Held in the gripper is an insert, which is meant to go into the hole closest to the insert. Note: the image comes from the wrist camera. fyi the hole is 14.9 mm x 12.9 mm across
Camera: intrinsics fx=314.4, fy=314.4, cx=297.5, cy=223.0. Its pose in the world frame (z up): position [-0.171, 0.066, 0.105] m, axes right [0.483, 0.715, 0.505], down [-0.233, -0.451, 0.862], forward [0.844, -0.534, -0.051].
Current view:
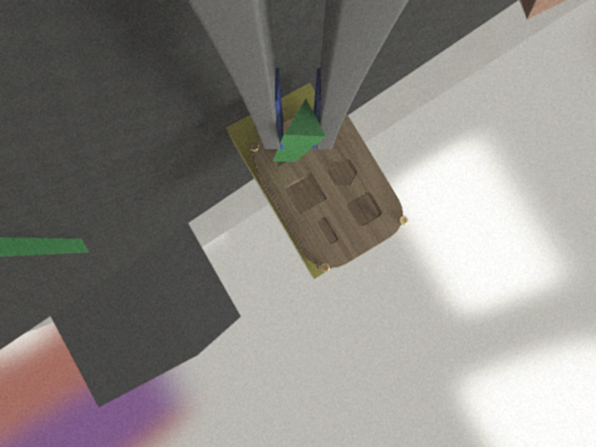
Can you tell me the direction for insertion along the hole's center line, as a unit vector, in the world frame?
[0.79, -0.61, 0.00]
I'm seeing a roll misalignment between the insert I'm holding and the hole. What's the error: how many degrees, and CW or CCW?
31° CW
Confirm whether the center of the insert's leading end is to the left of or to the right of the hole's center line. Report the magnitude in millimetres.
0.0 mm
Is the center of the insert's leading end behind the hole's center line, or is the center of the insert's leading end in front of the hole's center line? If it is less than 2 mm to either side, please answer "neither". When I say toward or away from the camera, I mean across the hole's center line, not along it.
neither
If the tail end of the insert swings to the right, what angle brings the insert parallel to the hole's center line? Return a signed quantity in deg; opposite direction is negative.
-4
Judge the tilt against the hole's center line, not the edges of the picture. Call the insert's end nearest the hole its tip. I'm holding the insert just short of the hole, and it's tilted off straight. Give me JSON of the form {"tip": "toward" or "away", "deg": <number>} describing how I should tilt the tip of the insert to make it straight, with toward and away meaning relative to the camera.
{"tip": "toward", "deg": 11}
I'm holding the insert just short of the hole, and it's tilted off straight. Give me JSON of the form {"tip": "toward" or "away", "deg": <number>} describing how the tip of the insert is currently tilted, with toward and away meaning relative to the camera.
{"tip": "away", "deg": 11}
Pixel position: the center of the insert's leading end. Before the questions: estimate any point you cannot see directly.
(283, 155)
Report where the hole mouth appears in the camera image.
(283, 156)
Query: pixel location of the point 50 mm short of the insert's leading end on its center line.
(291, 143)
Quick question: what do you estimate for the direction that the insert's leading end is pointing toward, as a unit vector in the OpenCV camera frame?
[-0.12, -0.10, 0.99]
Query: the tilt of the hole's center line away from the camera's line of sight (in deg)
17°
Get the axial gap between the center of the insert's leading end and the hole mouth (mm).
2.8 mm
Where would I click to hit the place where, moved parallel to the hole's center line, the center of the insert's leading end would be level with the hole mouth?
(283, 156)
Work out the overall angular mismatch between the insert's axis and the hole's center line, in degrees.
12°
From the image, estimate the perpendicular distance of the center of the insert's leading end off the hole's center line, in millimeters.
0.1 mm
